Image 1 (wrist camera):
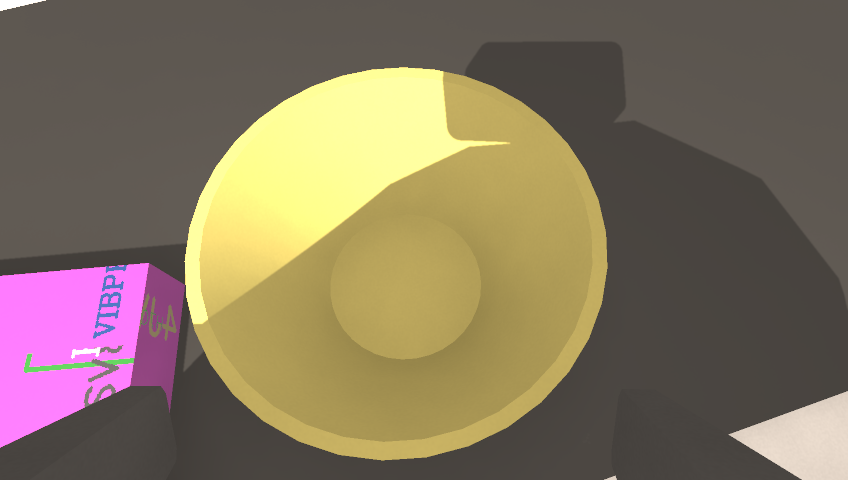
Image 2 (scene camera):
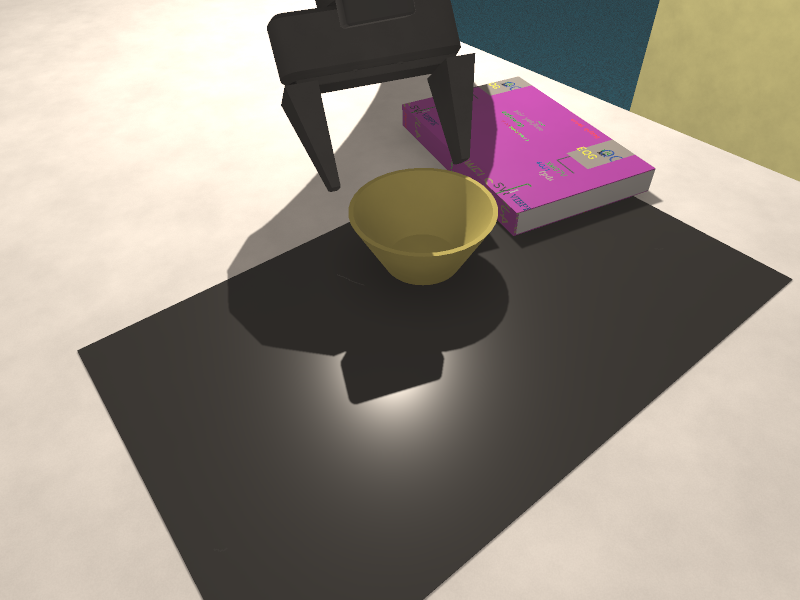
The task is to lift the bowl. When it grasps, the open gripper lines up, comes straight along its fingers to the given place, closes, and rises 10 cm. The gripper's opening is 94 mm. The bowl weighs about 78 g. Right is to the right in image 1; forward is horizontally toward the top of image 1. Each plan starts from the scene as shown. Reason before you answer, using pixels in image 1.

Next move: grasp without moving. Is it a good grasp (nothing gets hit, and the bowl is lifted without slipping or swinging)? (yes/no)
Open fingertips: [171, 421] and [614, 425]
Their height above the table: 46 mm
Way in: clear.
The fingers overlap it by 5 mm from their tips.
They meet a corner or a slope.
That's too steep for friction to hold.
Answer: no

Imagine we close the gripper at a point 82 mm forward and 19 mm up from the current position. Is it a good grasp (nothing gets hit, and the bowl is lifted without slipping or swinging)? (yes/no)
Open fingertips: [199, 59] and [585, 54]
Their height above the table: 65 mm
Way in: clear.
Between the pads: nothing. They close 17 mm short of it.
Answer: no
